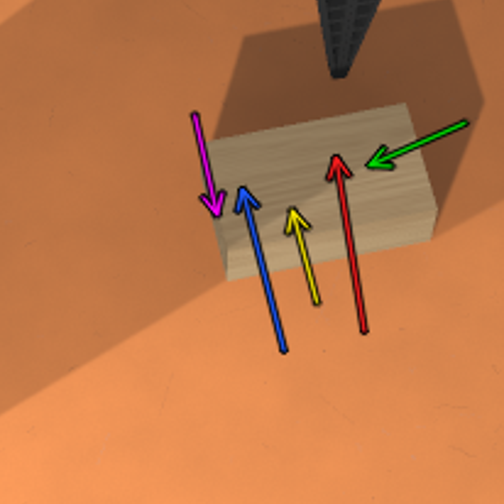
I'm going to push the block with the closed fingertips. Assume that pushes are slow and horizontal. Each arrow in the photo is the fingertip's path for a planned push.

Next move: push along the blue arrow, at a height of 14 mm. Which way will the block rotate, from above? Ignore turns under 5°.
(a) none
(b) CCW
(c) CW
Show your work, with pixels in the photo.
The push goes from (284, 350) to (242, 189).
In the photo, it goes mostly up.
The center of mass is at (316, 192).
The push's line passes left of the center of mass.
Pushing up, left of the center of mass, turns it clockwise.
Answer: c
